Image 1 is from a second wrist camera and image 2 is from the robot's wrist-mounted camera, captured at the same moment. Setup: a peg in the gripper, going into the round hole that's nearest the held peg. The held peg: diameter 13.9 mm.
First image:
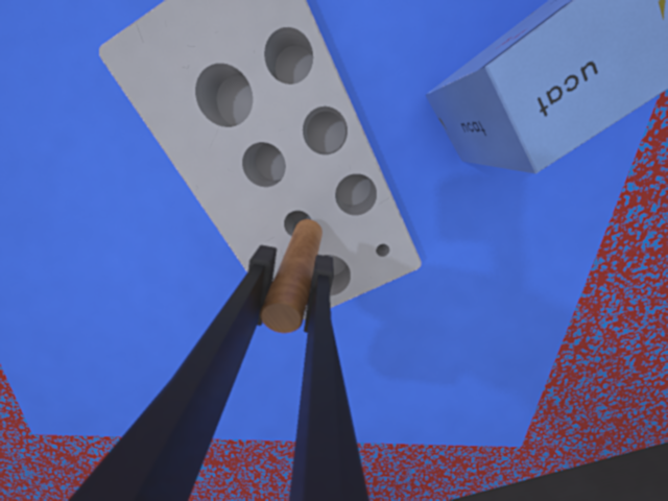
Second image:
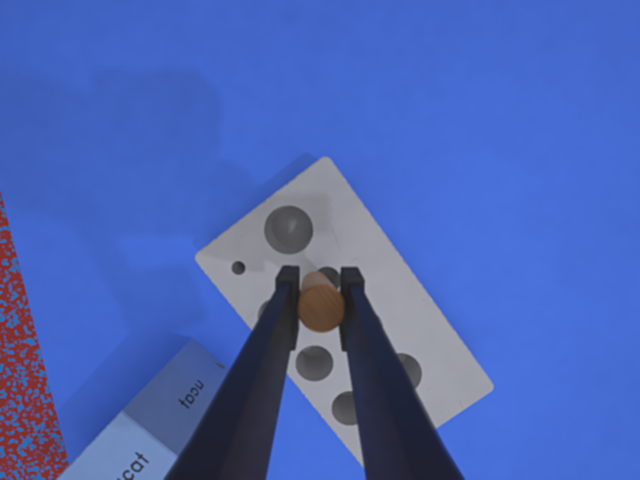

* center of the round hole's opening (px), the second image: (326, 280)
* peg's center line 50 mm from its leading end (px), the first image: (289, 293)
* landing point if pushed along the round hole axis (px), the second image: (315, 280)

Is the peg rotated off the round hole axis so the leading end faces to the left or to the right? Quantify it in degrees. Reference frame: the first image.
right, 1°

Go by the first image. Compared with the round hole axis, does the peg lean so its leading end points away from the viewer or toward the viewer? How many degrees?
toward, 10°
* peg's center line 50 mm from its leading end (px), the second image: (319, 301)
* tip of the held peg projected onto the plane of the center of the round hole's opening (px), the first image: (310, 226)
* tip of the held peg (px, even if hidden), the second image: (314, 284)
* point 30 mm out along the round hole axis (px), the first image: (290, 243)
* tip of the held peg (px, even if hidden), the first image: (309, 231)
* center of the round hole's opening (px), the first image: (298, 224)
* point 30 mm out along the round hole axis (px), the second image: (329, 298)

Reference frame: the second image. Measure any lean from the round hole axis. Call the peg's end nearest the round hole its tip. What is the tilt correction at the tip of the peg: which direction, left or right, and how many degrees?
Right, 3°

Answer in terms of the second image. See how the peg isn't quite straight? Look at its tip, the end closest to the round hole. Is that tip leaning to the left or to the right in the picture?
Left
